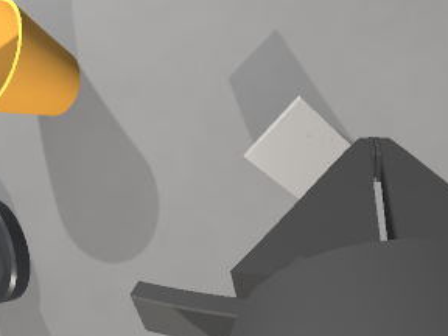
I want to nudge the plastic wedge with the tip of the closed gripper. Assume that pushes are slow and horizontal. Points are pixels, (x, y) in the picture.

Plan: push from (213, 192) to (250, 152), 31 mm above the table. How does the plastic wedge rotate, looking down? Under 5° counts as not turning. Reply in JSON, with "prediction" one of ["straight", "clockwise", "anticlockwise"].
{"prediction": "clockwise"}
